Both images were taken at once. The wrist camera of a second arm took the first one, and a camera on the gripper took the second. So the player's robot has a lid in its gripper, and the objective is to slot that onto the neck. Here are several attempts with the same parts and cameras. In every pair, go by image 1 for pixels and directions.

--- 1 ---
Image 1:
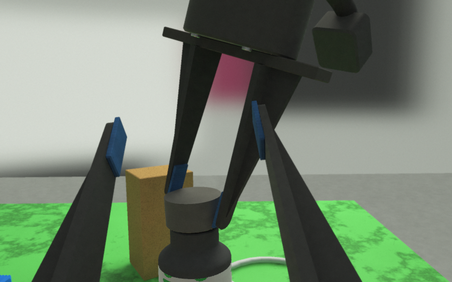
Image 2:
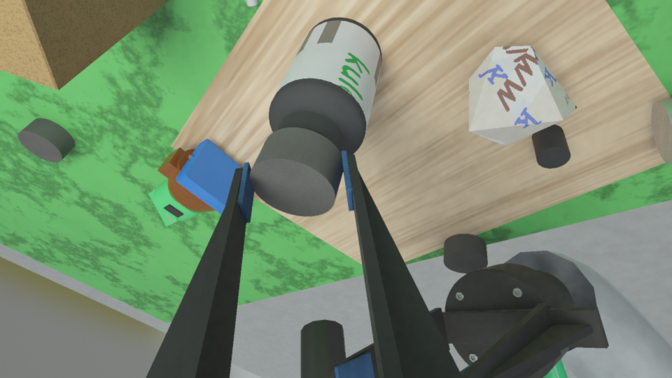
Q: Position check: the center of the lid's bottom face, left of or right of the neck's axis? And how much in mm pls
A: 0 mm

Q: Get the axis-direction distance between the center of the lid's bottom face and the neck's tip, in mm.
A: 2 mm

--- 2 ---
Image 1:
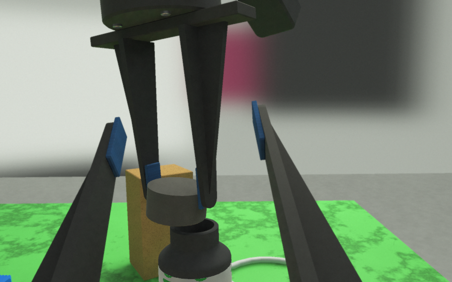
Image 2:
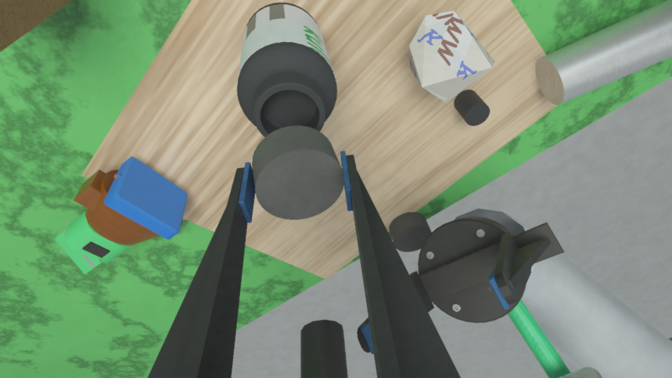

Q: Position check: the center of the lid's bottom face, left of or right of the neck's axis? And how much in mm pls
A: Left, 10 mm

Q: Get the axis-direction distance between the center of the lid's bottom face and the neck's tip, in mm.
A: 11 mm

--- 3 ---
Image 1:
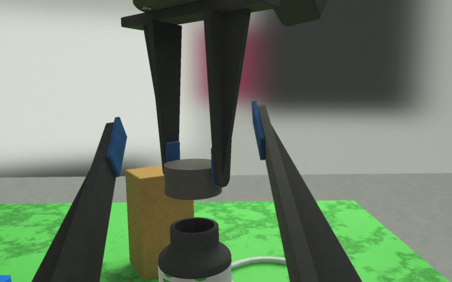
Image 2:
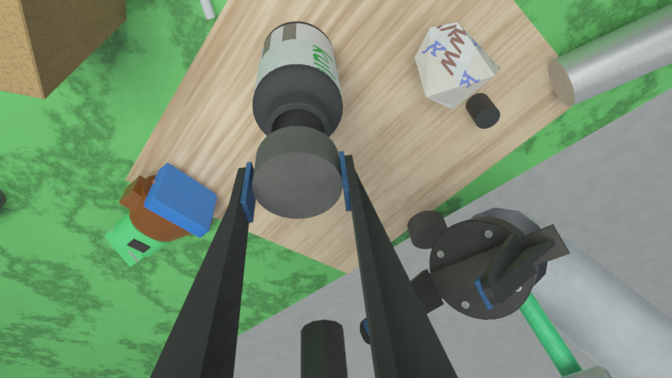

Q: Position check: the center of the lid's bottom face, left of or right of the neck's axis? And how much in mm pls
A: 0 mm

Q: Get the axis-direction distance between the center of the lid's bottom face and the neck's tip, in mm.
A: 21 mm

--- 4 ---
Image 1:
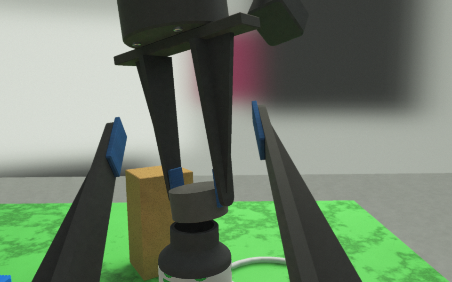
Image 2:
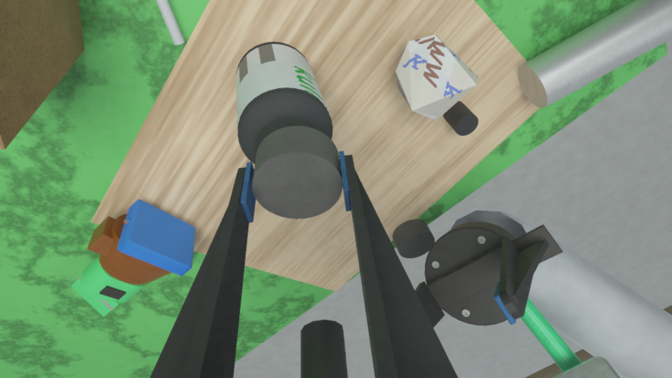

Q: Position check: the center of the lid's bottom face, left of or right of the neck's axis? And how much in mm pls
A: Right, 4 mm

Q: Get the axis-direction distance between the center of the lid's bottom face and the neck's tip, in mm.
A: 6 mm
